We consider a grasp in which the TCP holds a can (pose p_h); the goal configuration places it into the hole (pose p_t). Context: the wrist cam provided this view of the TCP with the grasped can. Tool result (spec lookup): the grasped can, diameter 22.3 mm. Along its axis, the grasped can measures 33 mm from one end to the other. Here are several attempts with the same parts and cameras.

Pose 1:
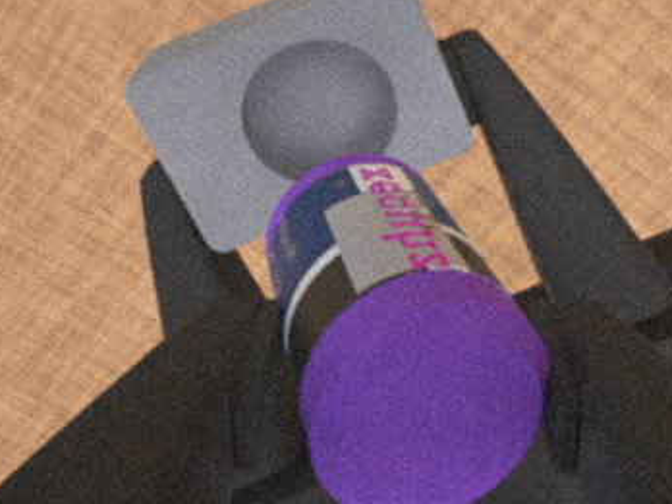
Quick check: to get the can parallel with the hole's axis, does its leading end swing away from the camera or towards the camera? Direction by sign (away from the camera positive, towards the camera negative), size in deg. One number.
0
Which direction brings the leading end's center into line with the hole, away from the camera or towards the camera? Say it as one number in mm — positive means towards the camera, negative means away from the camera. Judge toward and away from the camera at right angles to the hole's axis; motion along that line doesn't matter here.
7.2
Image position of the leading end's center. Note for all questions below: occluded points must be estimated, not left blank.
(351, 226)
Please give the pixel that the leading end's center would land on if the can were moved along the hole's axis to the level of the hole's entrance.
(345, 155)

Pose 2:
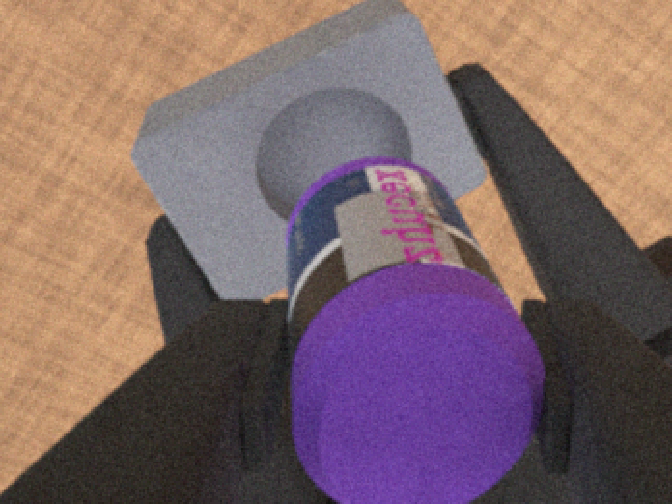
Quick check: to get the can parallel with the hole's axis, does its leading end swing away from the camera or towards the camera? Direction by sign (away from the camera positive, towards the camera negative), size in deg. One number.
-3
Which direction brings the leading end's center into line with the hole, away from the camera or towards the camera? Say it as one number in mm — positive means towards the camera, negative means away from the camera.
2.5
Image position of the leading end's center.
(372, 231)
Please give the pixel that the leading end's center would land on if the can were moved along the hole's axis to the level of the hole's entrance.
(352, 172)

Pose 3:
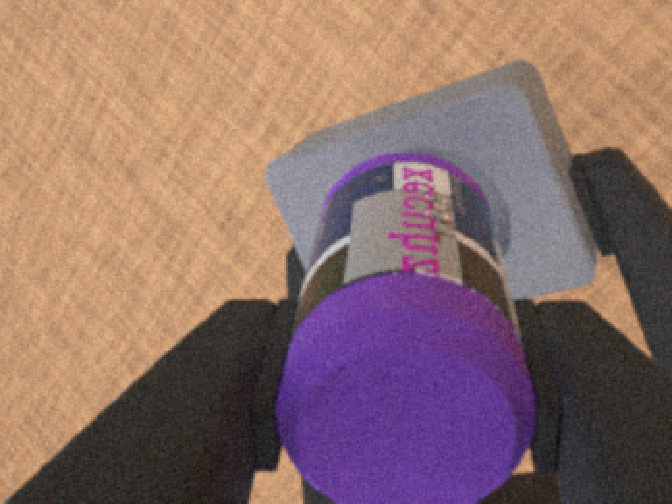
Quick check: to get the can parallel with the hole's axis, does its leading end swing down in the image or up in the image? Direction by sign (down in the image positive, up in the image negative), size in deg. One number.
4
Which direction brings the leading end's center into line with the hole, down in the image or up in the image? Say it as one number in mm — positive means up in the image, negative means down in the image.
-7.6
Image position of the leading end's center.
(406, 224)
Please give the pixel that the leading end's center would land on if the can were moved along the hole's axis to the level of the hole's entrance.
(437, 176)

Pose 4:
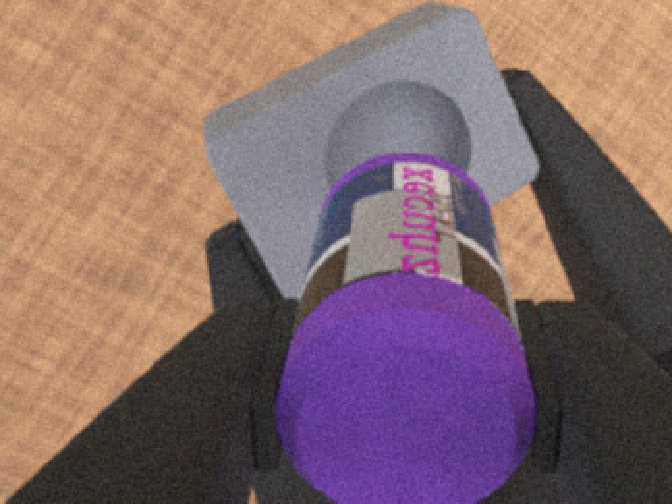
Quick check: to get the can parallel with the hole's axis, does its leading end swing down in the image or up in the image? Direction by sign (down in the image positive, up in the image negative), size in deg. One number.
9
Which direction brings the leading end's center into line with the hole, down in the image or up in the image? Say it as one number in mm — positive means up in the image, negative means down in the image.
3.5
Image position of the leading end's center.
(406, 224)
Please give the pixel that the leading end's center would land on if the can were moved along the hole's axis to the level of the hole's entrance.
(369, 181)

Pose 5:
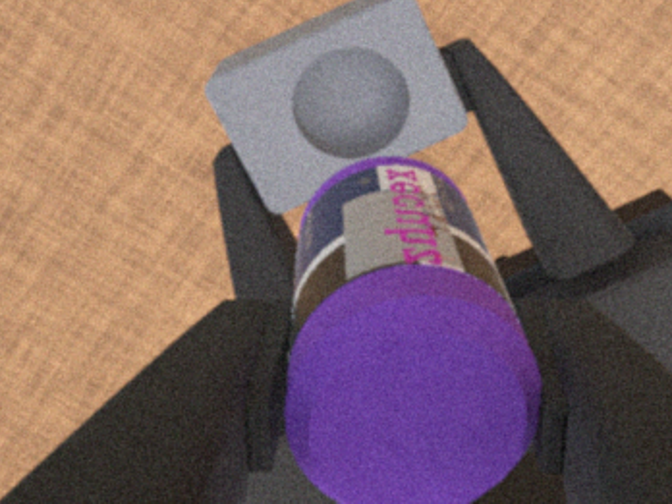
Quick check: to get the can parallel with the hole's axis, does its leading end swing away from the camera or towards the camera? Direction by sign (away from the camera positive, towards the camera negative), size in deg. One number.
0
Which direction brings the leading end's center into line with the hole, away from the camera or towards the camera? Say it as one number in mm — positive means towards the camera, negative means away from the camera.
-0.1
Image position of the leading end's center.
(385, 230)
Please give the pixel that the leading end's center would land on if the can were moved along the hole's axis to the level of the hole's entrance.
(364, 102)

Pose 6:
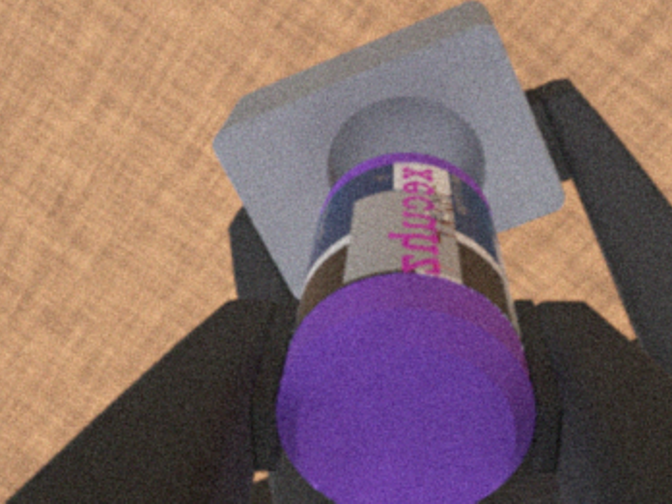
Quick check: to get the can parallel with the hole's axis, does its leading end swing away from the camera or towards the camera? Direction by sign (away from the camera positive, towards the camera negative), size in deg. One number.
0
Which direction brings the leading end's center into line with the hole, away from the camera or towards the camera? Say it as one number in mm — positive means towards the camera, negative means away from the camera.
0.0
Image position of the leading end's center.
(406, 224)
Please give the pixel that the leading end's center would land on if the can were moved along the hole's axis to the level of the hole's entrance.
(406, 170)

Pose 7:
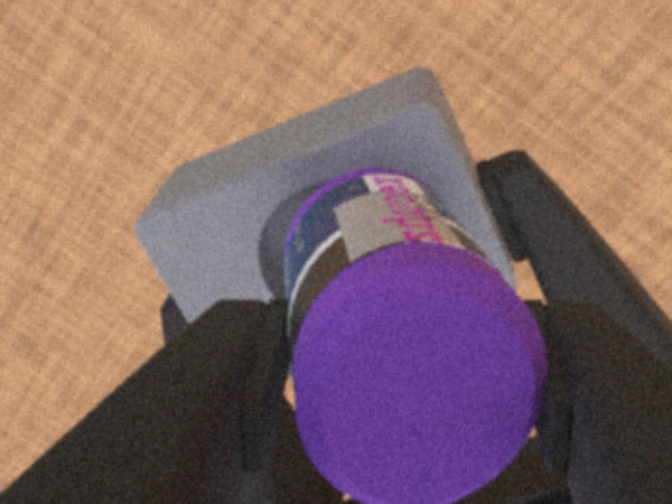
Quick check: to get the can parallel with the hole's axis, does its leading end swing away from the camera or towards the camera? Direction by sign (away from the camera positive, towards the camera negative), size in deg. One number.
-12
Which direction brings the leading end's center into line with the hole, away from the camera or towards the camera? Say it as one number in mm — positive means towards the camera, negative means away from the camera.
-5.3
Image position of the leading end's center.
(370, 247)
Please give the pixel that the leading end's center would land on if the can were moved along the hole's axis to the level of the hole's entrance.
(371, 226)

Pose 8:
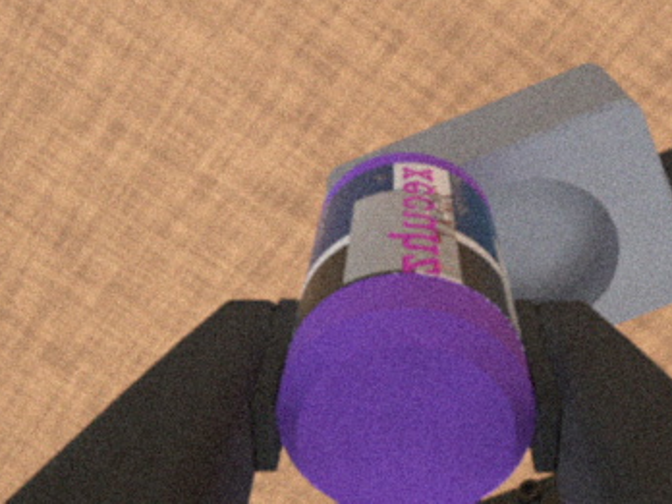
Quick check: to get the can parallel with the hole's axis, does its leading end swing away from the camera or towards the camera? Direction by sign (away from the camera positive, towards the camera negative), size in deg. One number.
0
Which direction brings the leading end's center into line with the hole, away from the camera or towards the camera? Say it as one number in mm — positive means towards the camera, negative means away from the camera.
-10.6
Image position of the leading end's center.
(406, 224)
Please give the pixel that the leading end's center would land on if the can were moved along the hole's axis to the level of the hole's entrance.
(405, 213)
